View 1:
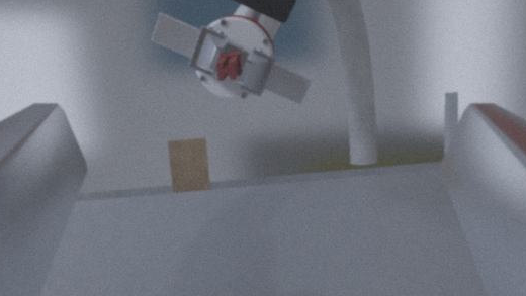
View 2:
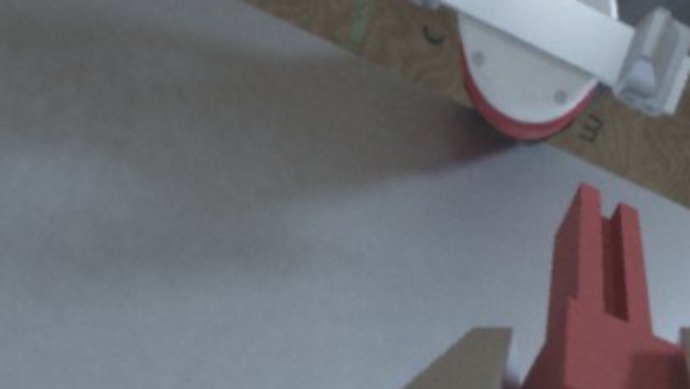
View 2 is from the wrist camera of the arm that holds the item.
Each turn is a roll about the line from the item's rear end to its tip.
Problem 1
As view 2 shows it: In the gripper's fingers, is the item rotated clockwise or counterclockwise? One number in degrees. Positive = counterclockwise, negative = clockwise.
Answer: -27

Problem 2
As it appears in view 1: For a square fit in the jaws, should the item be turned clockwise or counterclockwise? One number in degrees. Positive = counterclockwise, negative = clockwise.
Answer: -27

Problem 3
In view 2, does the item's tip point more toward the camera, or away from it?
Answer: Away

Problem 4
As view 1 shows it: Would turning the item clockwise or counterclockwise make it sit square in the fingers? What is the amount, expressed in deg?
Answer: 27 deg clockwise

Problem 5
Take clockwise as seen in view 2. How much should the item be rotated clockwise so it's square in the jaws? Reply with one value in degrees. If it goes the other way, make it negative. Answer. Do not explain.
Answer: -27
